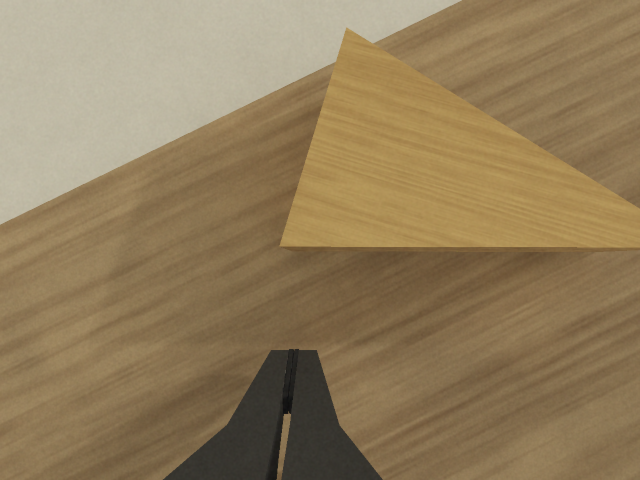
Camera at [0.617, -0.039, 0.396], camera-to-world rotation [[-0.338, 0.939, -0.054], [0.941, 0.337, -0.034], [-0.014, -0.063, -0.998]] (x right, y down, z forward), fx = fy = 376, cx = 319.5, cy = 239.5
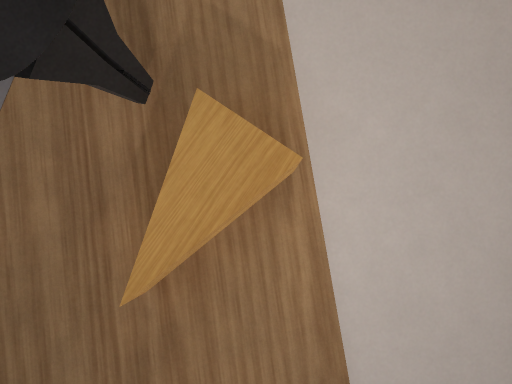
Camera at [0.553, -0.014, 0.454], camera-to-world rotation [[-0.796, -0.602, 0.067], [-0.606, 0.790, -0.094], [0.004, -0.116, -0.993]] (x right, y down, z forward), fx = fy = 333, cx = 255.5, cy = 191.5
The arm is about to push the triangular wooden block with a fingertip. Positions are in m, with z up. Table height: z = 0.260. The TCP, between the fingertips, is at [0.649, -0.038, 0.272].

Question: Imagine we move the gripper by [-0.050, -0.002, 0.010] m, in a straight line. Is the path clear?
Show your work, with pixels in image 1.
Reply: Path of the gripper's tip: [294, 356] to [342, 202]
Height above the table: 0.012 m to 0.023 m
After 0.034 m, a finger hits the triangular wooden block at [329, 249].
Answer: No.
